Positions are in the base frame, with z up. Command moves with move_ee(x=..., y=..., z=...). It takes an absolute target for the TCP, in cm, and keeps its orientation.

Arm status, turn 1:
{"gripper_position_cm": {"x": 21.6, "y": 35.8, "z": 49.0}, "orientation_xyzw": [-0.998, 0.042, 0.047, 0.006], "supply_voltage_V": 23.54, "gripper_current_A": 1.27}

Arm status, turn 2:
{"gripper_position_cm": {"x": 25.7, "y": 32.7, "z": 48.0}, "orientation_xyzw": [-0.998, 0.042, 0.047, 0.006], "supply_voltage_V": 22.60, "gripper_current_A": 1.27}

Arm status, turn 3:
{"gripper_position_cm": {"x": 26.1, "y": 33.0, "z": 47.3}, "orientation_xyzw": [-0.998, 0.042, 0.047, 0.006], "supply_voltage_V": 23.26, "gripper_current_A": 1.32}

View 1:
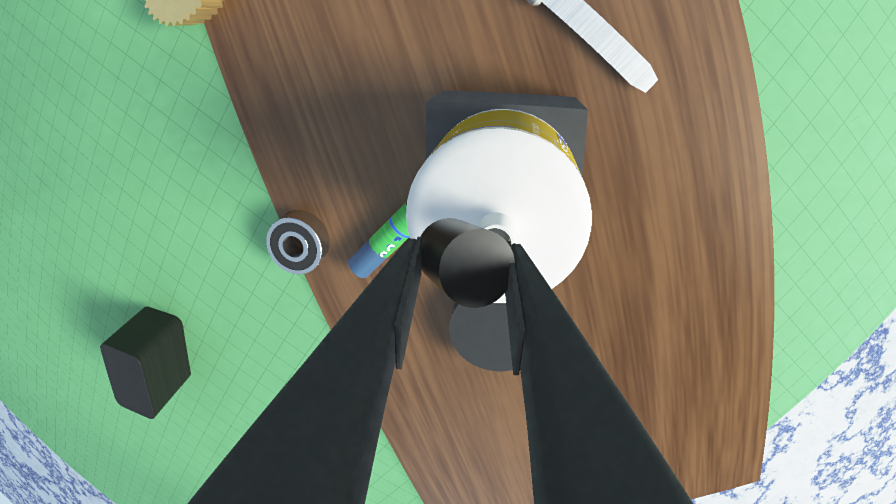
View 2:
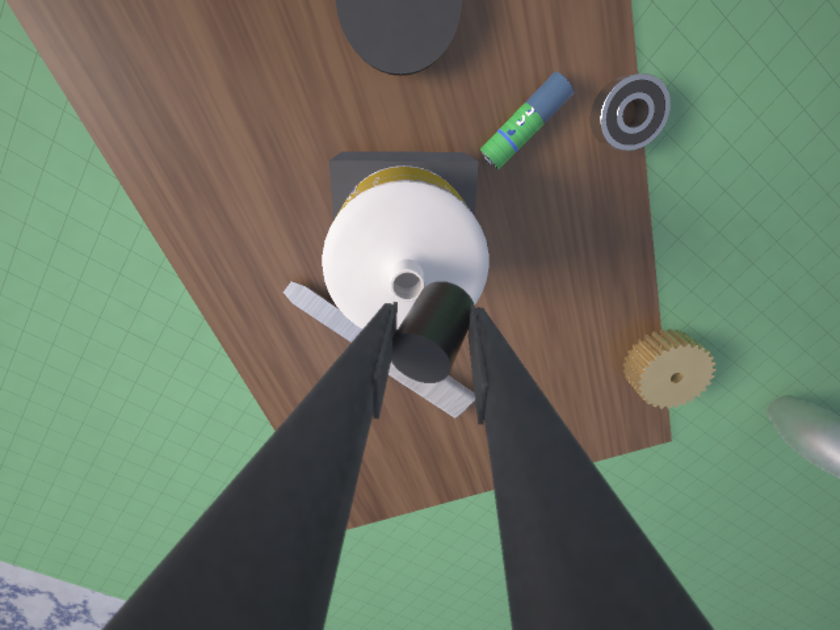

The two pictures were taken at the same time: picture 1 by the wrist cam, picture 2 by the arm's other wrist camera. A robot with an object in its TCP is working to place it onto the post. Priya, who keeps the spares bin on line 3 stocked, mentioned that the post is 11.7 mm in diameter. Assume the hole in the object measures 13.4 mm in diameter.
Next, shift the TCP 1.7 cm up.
move_ee(x=26.1, y=33.0, z=49.0)
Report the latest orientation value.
[-0.998, 0.042, 0.047, 0.006]
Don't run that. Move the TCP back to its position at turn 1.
move_ee(x=21.6, y=35.8, z=49.0)
